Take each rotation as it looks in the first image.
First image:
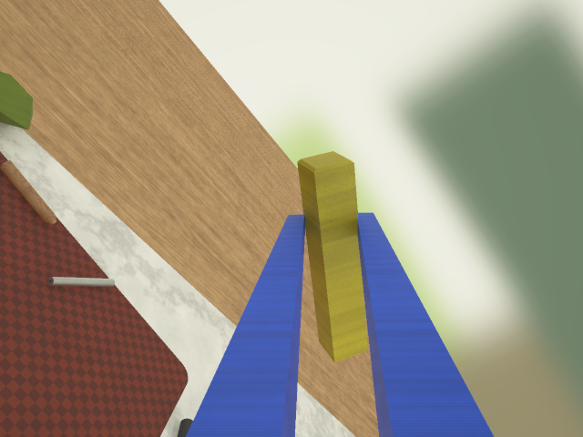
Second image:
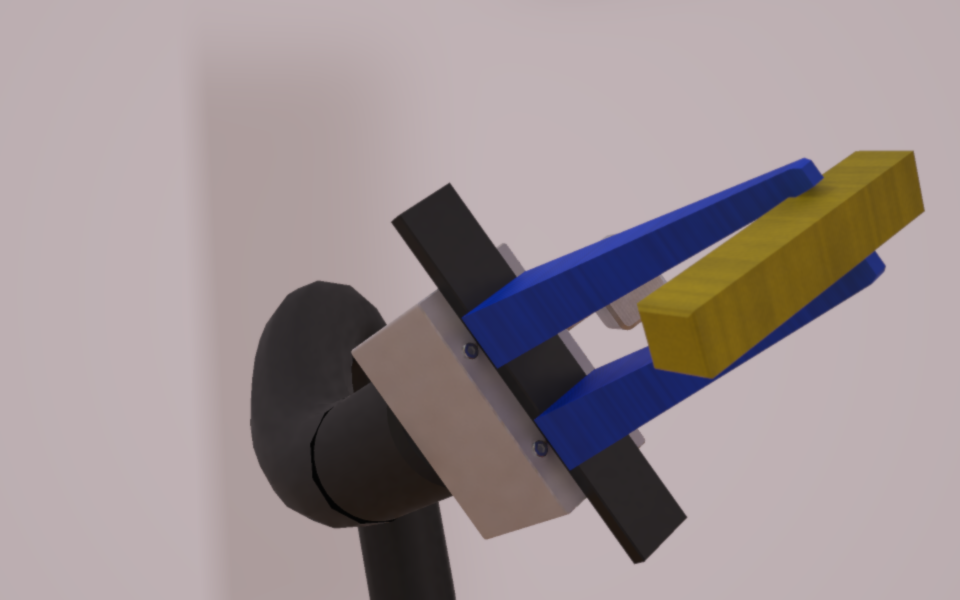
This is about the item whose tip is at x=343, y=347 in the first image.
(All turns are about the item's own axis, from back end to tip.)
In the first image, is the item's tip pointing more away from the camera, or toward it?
away
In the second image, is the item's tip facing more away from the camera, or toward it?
toward
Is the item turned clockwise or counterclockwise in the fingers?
counterclockwise
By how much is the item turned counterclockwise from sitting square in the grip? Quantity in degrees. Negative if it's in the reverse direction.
25
